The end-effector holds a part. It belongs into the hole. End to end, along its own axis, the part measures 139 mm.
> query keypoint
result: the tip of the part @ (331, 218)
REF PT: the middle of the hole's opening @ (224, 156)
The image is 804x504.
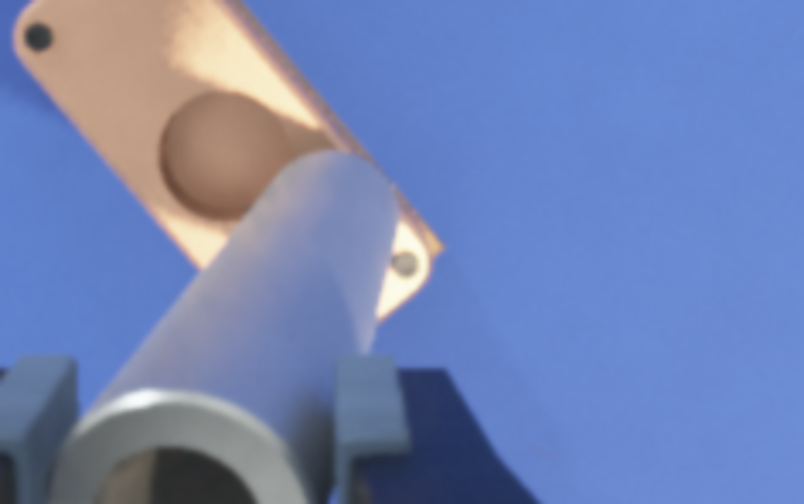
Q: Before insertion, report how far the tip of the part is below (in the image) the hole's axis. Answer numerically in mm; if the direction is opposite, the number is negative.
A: +9.2
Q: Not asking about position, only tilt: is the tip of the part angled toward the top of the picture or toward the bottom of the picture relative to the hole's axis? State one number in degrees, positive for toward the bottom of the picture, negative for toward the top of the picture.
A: -1
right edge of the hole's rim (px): (291, 156)
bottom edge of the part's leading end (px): (331, 284)
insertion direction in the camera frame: [-0.01, 0.00, 1.00]
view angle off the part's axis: 12°
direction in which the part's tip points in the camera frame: [0.09, -0.02, 1.00]
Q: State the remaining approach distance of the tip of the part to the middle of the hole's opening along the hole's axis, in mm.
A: Can't tell exactly from nearly end-on: about 0 to 24 mm. A side view would help.
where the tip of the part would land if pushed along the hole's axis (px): (331, 208)
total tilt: 6°
